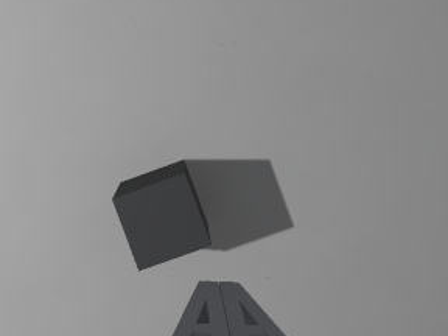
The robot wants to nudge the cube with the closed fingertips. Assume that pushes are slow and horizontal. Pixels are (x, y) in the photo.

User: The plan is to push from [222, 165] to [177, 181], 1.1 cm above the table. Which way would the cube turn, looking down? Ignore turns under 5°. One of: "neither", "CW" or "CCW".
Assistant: CCW
